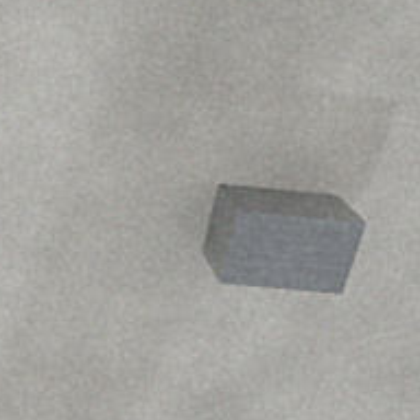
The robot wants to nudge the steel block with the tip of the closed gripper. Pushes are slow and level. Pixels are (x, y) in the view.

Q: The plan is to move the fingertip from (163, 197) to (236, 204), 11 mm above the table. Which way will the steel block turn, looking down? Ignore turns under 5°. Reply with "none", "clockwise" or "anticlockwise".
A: clockwise
